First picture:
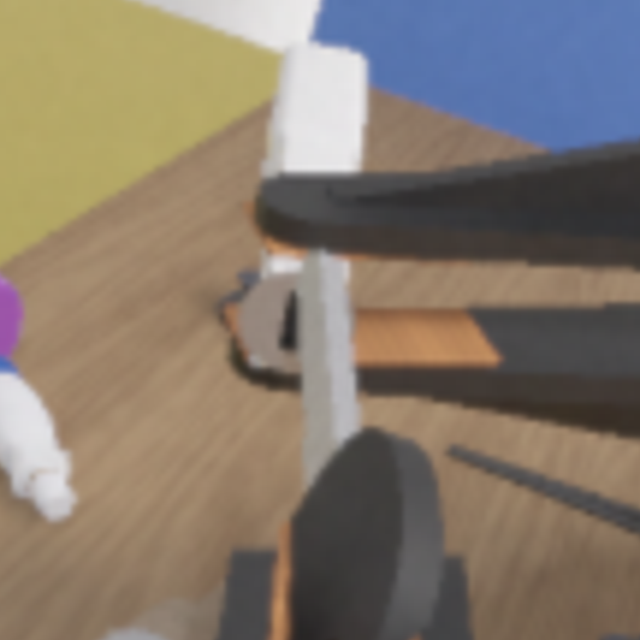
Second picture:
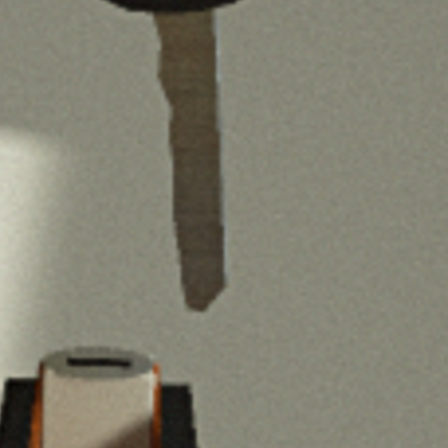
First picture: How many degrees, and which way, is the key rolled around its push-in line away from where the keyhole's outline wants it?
16.0° clockwise.
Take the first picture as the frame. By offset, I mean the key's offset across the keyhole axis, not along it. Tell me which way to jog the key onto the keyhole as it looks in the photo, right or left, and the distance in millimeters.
Left, 1.3 millimeters
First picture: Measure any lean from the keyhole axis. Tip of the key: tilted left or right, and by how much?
Left by 5.2°
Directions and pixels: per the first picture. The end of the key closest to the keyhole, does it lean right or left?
It leans left.
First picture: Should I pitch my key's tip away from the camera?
Yes.
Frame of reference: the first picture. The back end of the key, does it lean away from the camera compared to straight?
Yes
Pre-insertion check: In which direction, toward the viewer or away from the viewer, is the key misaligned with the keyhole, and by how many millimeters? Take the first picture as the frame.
Toward the viewer, 11.2 mm
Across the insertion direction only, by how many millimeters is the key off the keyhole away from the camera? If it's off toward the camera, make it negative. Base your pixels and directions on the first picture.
-11.2 mm
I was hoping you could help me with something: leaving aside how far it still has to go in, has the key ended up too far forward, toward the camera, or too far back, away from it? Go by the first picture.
forward
